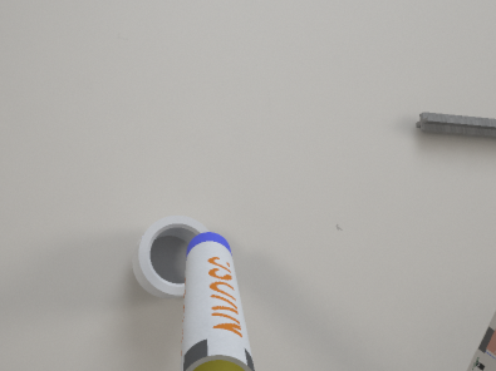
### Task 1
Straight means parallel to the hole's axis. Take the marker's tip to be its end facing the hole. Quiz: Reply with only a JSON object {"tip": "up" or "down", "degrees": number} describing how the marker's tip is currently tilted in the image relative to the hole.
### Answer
{"tip": "up", "degrees": 27}
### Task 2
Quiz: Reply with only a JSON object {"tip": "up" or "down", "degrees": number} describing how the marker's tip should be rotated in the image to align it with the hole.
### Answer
{"tip": "down", "degrees": 27}
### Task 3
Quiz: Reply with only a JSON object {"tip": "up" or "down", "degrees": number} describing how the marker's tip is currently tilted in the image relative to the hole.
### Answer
{"tip": "up", "degrees": 27}
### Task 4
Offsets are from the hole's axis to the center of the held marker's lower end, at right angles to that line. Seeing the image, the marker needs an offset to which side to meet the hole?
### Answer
The left
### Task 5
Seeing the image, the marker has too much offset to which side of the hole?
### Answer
The right
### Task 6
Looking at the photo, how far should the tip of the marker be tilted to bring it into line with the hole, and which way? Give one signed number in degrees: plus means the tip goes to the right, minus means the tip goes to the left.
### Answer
-12°
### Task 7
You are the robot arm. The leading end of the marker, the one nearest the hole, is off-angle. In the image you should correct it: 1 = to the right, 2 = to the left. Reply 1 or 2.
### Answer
2
